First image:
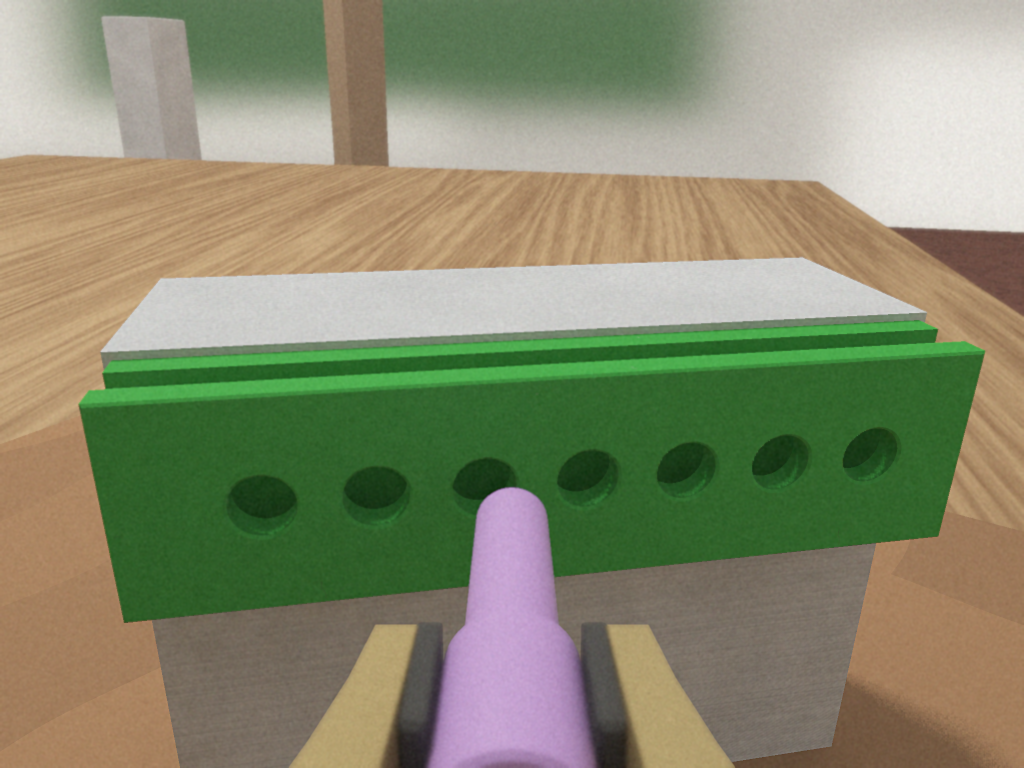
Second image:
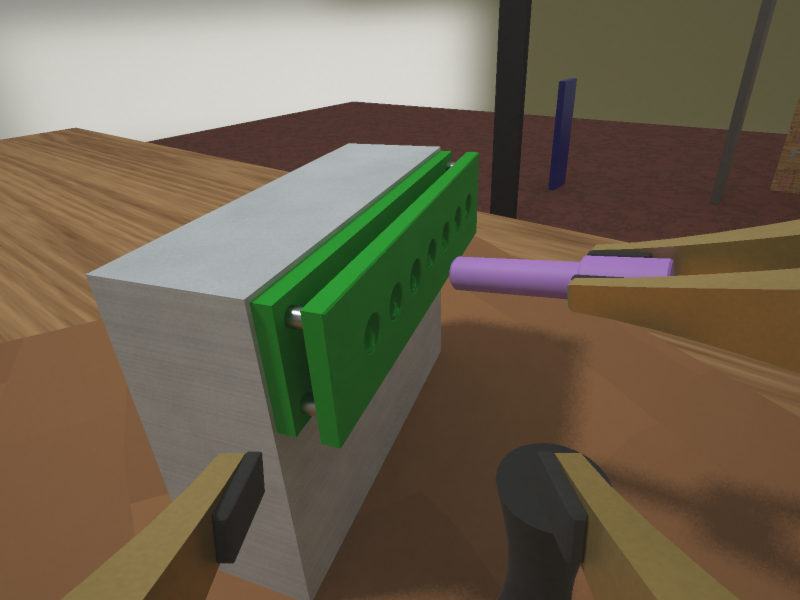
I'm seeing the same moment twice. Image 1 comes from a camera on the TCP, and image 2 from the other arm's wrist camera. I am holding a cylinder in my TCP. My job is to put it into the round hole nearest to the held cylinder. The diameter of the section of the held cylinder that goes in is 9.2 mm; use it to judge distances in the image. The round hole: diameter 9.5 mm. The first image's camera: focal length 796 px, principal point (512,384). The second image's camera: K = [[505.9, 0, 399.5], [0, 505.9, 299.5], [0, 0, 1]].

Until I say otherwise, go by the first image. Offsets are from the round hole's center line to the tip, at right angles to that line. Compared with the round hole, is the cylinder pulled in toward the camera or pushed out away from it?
Pulled in
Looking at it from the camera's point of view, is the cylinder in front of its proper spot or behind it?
front
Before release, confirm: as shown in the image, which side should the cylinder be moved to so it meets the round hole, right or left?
Left
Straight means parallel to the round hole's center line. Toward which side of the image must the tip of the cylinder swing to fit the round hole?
Left
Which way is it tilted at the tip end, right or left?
right
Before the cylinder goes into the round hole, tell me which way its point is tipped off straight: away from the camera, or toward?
Away
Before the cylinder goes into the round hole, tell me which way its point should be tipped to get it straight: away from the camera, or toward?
Toward
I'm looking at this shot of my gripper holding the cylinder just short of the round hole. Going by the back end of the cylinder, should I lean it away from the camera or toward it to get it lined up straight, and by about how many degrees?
Away from the camera, 12°
